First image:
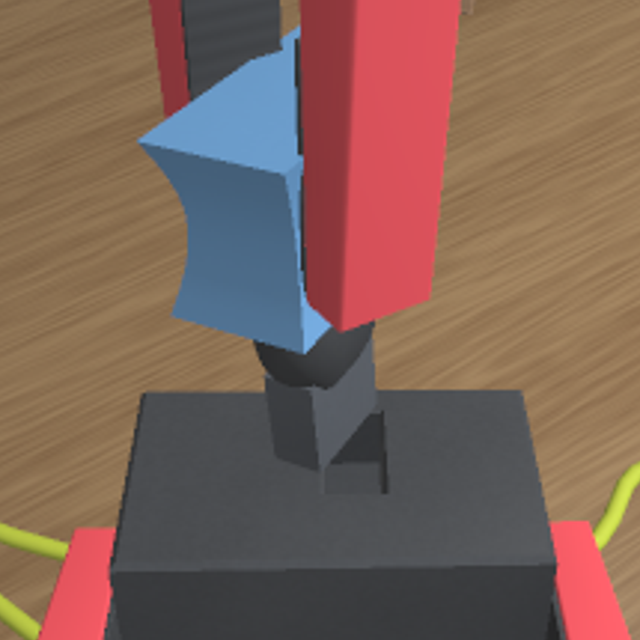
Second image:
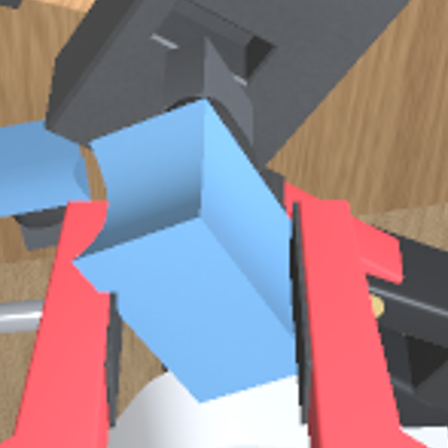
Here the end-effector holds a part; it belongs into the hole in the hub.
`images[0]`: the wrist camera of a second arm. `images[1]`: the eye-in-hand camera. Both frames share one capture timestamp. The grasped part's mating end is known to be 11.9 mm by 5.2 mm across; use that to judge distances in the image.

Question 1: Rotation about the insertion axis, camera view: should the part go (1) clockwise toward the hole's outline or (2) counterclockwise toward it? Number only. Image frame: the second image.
2

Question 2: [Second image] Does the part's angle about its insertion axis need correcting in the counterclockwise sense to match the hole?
Yes.

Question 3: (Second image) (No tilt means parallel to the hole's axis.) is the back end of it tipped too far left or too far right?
left

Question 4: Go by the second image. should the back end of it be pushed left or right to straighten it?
right

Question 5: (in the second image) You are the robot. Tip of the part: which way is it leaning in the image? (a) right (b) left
a

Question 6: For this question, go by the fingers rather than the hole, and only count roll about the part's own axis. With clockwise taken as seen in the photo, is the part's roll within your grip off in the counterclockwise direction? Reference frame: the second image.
Yes

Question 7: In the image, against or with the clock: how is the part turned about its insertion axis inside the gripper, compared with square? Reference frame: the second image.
against the clock

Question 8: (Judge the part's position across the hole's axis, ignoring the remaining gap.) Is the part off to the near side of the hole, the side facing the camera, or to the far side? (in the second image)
far

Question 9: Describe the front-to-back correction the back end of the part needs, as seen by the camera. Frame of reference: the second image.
Leaning toward the camera

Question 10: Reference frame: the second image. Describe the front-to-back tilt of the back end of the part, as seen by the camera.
Leaning away from the camera
